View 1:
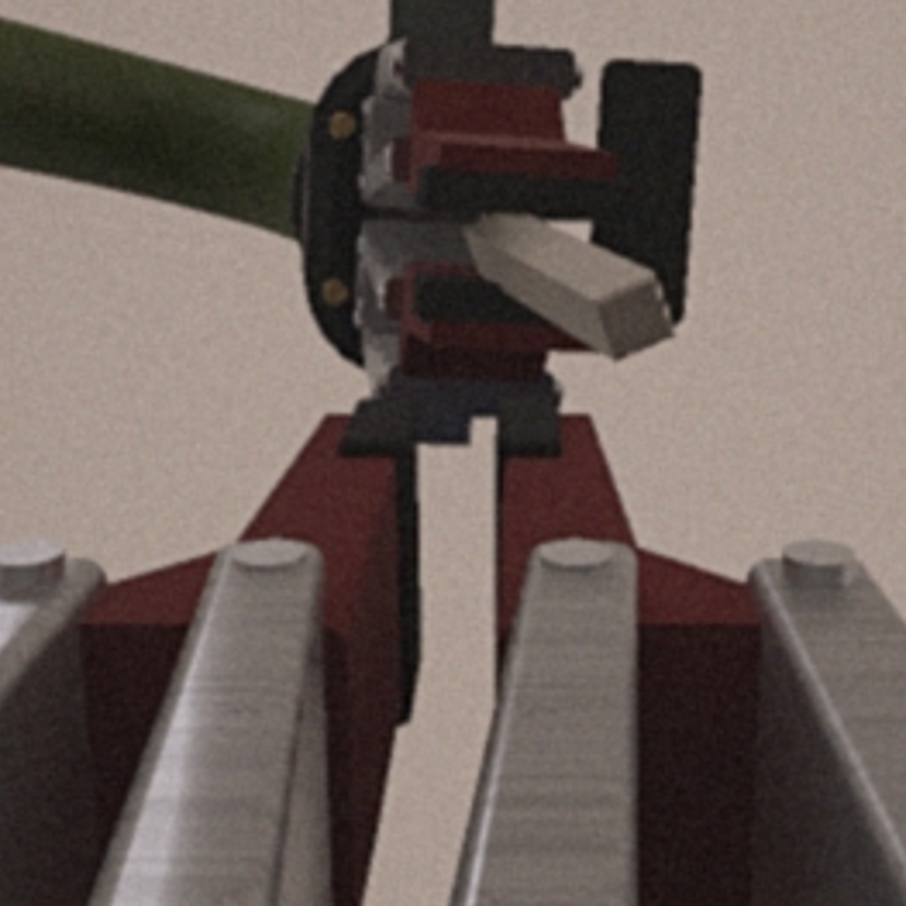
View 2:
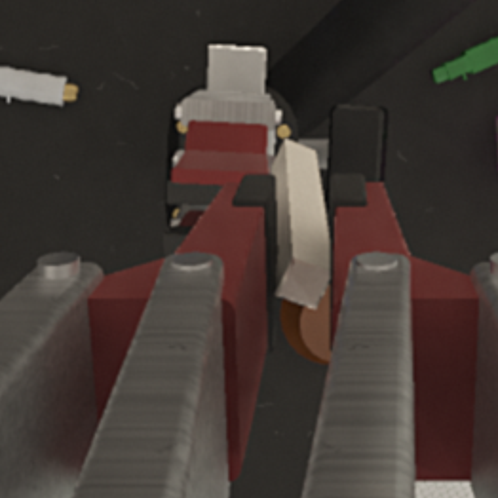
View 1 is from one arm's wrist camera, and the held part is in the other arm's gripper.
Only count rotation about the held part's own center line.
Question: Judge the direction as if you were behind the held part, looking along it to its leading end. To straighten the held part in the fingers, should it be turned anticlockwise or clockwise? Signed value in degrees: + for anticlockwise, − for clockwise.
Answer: 26
